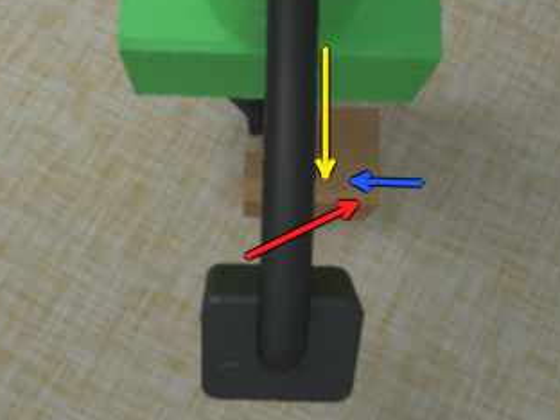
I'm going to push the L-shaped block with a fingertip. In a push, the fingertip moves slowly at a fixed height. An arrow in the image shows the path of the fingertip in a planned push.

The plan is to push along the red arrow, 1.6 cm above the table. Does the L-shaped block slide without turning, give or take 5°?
No.

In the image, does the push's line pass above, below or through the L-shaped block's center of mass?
Below it

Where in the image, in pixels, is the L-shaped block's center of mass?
(319, 175)

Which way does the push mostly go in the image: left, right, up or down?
right

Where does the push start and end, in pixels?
From (247, 256) to (355, 204)
